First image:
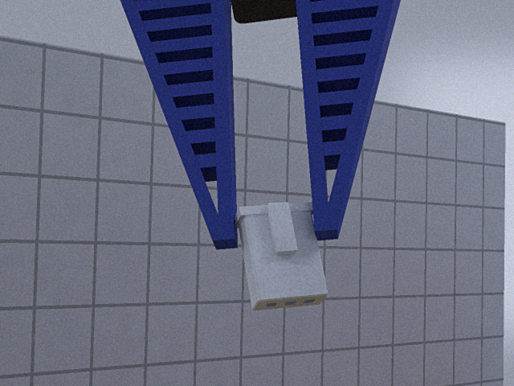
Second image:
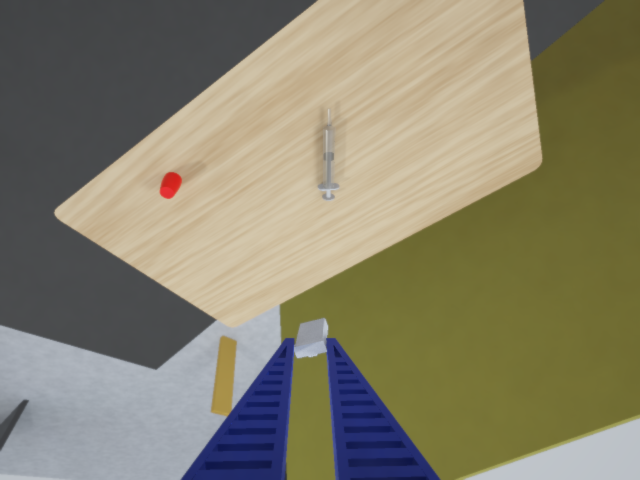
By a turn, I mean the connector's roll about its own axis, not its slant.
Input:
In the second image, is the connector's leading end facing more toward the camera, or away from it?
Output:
Away

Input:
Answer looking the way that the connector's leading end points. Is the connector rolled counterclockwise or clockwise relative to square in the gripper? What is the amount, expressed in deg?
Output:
Counterclockwise, 19°

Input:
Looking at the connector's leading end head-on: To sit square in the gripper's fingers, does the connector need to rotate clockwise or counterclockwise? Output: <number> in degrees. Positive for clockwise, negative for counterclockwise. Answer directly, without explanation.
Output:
-19

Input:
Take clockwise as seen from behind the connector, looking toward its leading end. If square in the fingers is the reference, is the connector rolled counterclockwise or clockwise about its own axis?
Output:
Counterclockwise

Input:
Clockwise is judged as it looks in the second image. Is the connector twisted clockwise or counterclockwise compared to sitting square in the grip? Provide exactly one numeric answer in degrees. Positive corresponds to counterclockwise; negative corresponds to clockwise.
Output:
19
